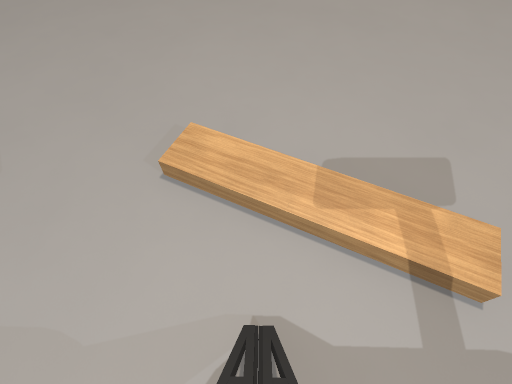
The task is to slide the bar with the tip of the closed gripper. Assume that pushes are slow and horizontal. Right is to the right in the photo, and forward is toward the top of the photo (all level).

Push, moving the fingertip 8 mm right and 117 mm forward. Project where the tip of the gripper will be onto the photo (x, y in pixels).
(270, 132)

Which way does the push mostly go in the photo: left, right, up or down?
up

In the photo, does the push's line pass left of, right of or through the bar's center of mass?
Left of it

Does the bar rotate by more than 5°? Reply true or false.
true
